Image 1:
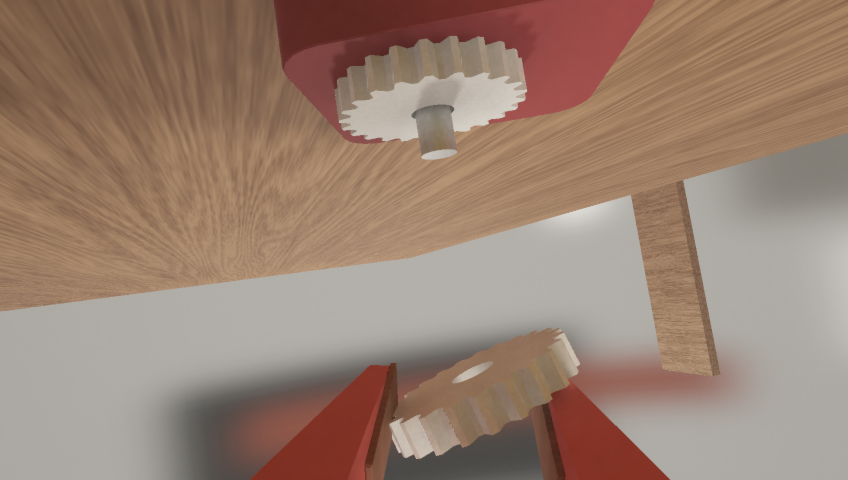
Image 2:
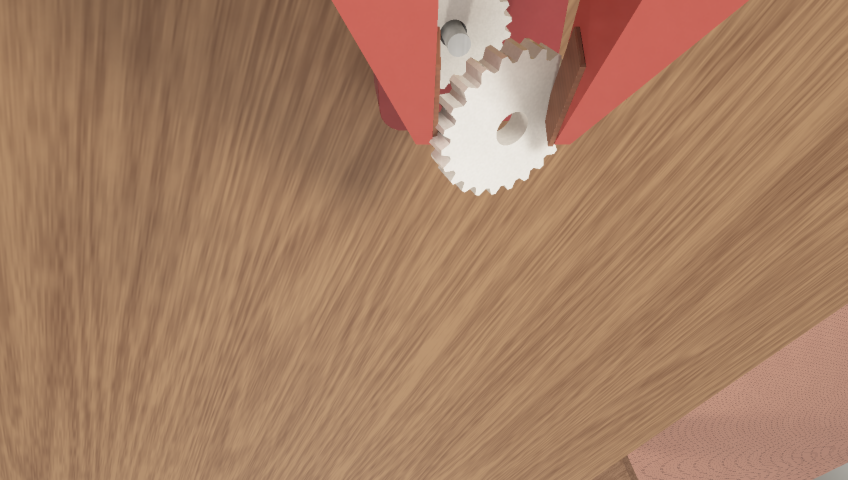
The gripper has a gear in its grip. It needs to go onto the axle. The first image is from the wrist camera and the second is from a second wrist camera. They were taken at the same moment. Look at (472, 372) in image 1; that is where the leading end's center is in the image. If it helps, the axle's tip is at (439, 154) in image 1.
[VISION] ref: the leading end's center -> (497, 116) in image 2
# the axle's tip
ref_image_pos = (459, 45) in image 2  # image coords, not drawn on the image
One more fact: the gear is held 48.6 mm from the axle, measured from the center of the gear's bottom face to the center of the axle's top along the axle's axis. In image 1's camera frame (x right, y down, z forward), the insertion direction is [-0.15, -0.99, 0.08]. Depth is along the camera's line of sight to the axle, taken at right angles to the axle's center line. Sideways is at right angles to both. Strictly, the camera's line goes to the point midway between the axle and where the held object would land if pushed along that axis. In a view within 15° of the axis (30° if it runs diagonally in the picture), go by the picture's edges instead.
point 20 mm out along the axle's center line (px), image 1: (452, 241)
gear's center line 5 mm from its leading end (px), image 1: (482, 393)
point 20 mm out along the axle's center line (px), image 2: (472, 72)
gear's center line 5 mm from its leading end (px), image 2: (507, 124)
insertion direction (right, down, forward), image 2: [-0.16, -0.69, 0.71]
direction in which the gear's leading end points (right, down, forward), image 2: [-0.46, -0.63, 0.63]
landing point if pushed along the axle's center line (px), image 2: (459, 42)
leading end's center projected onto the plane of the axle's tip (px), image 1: (438, 153)
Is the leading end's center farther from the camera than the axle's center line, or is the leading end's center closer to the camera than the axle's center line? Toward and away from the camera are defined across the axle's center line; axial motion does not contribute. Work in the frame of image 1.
closer
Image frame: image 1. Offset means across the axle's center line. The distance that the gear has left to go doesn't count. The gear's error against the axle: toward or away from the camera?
Toward
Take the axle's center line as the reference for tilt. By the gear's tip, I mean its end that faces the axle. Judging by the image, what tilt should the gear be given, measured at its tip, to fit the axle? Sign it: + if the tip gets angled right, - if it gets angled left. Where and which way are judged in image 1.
18°
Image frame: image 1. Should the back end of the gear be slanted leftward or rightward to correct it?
It should be slanted leftward.
